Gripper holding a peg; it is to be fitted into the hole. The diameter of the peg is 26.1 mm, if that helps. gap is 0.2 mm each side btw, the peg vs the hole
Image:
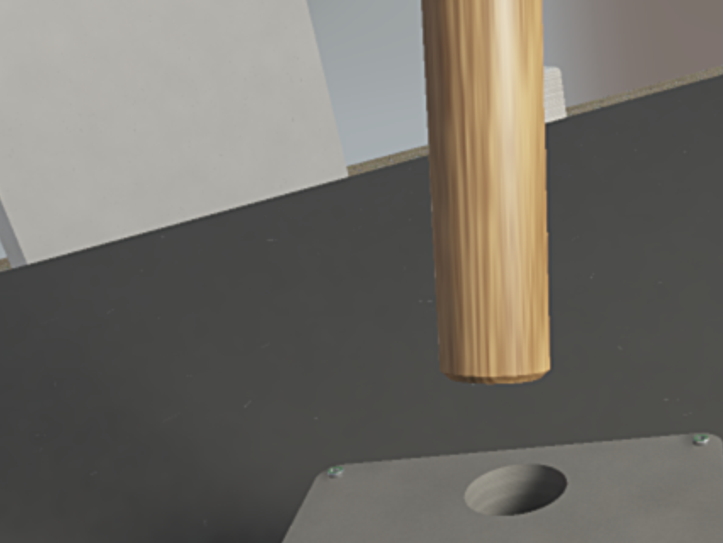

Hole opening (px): (515, 488)
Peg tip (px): (495, 376)
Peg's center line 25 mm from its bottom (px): (491, 268)
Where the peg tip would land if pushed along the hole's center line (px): (516, 489)
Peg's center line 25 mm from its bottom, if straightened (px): (476, 275)
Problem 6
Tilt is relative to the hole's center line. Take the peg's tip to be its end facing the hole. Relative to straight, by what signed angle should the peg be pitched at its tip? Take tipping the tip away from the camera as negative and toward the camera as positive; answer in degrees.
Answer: -14°
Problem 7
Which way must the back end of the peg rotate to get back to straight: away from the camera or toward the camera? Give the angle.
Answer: Toward the camera, 14°
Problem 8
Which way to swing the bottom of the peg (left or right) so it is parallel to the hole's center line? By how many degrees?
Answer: 9 degrees right
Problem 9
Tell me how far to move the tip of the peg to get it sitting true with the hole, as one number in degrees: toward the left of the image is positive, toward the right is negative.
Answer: -9°
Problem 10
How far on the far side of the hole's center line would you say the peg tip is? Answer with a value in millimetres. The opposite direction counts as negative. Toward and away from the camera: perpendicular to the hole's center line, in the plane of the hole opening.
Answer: -0.1
